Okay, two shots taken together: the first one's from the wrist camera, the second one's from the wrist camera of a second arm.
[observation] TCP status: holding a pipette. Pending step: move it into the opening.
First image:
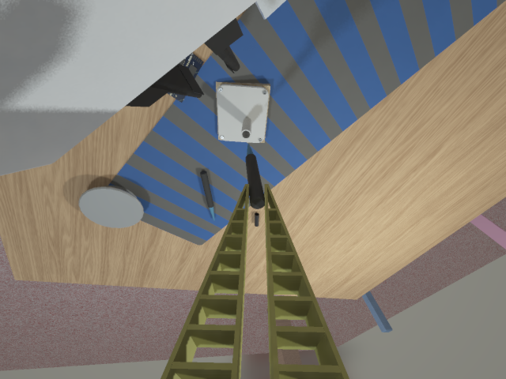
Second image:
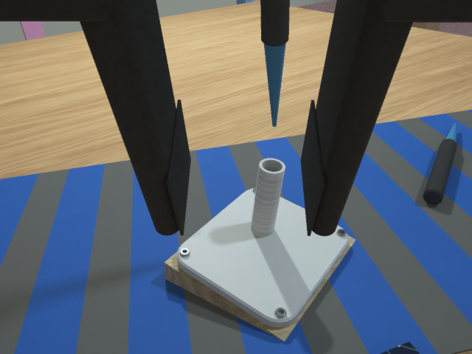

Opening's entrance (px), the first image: (246, 134)
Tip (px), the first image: (248, 144)
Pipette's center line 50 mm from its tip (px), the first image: (251, 164)
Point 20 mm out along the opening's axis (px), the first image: (245, 142)
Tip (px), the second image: (274, 125)
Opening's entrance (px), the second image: (272, 165)
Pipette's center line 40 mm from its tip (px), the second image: (274, 34)
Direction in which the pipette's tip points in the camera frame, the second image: [0.04, 0.78, 0.62]
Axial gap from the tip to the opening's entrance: 17.7 mm
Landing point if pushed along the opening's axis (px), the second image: (269, 159)
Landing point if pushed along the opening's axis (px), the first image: (249, 137)
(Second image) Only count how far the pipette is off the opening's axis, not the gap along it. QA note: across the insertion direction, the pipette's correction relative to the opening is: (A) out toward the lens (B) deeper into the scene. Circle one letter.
A
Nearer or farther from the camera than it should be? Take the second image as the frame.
farther
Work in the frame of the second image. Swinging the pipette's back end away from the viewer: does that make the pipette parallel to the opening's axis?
Yes
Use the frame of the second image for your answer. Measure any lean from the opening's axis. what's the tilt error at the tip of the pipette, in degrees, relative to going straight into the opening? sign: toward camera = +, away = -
-3°
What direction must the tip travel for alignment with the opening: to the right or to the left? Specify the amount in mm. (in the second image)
Right, 1.7 mm
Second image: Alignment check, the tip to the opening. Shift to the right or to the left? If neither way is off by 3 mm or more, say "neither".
neither
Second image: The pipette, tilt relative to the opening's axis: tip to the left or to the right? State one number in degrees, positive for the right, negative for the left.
7
